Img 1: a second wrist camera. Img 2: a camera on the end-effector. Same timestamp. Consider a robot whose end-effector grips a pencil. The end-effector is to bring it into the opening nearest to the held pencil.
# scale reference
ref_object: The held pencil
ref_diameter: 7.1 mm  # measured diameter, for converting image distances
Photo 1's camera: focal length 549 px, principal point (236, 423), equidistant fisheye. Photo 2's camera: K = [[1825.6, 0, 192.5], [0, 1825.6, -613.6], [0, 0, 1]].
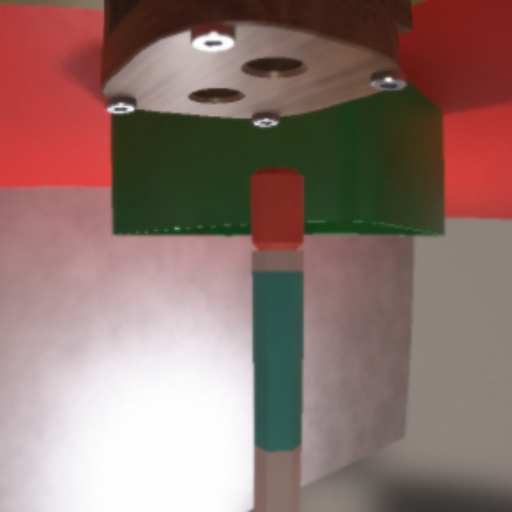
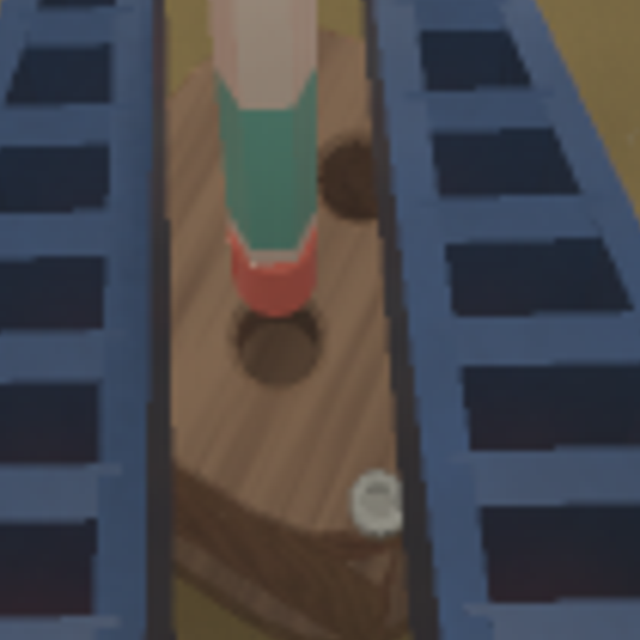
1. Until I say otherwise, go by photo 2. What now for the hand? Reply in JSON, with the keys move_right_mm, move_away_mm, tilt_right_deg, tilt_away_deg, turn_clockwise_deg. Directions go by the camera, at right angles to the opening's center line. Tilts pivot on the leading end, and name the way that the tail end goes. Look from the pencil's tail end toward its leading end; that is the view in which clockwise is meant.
{"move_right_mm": 0.0, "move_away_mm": 0.0, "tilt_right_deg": 0, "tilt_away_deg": 0, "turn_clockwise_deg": 0}
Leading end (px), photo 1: (276, 170)
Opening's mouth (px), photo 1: (274, 68)
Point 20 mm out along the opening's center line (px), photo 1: (277, 206)
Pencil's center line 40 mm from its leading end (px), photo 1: (277, 452)
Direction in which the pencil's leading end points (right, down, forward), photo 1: [-0.02, -0.95, -0.30]
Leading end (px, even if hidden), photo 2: (275, 276)
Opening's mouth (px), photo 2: (278, 338)
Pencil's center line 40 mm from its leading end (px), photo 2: (265, 57)
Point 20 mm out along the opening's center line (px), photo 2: (274, 252)
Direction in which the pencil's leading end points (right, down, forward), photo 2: [0.05, 0.72, 0.70]
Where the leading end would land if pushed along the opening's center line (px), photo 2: (277, 339)
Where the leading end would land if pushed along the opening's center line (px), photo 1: (274, 68)
